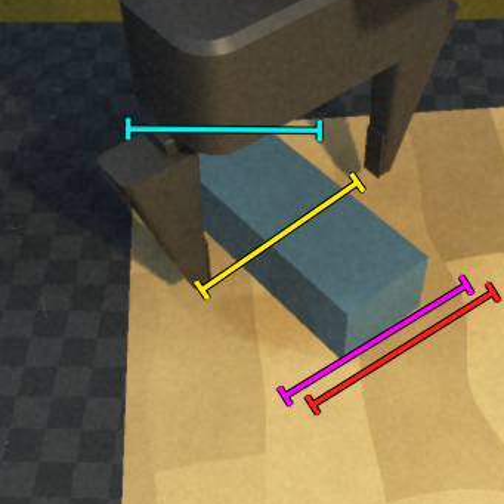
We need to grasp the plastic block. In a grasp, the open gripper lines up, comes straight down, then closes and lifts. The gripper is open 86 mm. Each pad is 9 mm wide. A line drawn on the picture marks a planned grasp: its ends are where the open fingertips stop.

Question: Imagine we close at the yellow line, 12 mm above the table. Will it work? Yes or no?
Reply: Yes
